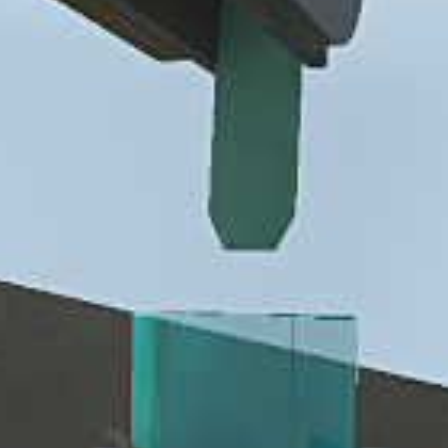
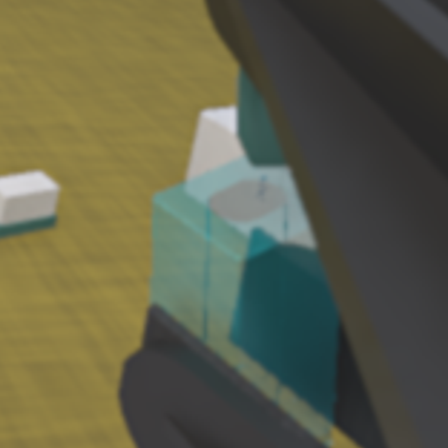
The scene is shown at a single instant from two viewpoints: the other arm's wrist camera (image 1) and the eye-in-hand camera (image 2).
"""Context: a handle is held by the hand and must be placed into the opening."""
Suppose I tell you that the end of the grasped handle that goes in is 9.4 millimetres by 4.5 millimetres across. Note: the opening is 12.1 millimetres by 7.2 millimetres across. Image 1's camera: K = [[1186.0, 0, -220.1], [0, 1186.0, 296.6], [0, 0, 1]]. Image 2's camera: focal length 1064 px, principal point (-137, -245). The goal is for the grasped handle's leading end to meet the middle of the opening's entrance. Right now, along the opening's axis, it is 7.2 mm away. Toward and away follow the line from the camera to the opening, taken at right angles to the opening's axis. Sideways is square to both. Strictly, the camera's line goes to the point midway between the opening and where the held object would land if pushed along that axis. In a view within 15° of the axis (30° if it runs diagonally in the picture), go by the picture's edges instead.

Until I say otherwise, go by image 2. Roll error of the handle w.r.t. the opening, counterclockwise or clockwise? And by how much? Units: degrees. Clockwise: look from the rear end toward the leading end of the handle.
30.0° clockwise

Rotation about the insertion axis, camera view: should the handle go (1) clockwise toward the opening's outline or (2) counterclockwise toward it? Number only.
2

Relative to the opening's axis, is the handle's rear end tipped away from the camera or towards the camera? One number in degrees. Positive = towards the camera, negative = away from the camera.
-2.4

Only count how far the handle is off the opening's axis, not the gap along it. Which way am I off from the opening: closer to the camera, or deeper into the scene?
Closer to the camera.

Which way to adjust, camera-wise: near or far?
Far.

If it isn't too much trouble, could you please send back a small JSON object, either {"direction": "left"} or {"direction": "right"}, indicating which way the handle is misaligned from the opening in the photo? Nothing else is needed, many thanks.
{"direction": "right"}
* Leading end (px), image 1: (249, 250)
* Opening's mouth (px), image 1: (237, 314)
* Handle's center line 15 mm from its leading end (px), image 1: (256, 117)
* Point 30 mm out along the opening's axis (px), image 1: (241, 54)
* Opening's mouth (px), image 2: (247, 200)
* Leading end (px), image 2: (269, 163)
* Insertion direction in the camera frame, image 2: [0.04, 0.98, 0.20]
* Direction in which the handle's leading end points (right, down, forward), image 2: [0.02, 0.99, 0.17]
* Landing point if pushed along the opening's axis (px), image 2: (267, 210)
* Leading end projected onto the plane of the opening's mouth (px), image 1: (248, 314)

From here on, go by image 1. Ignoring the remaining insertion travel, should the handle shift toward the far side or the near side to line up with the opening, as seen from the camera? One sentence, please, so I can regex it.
It should shift toward the far side.

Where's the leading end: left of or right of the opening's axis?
Right

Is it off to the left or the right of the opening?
right
